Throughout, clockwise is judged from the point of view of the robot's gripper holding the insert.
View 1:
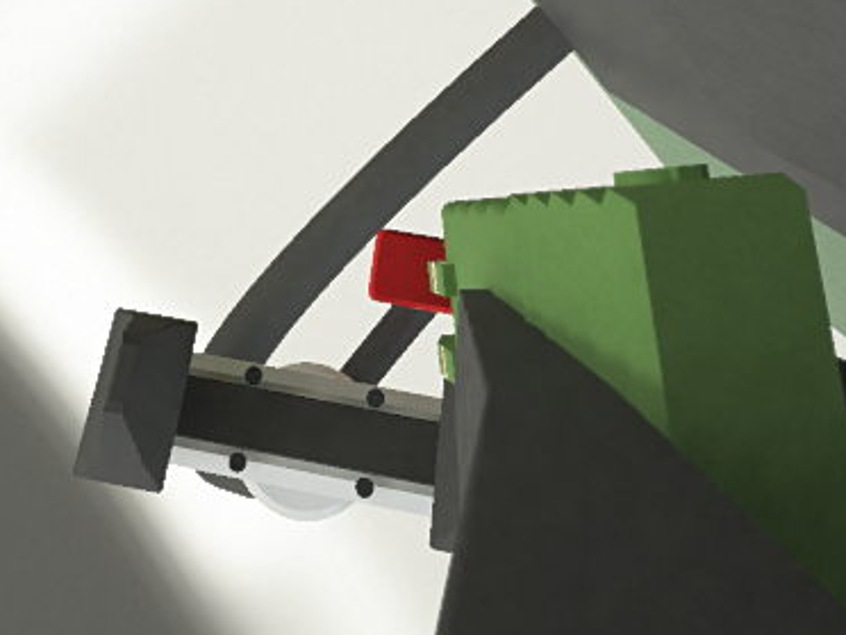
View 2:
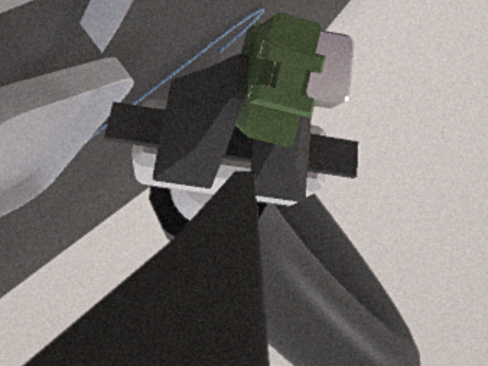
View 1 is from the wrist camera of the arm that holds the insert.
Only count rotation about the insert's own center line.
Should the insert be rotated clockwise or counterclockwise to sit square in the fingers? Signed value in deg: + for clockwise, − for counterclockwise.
5

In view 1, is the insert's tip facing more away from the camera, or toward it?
away

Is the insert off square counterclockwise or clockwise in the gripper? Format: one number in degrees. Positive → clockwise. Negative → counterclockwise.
-5
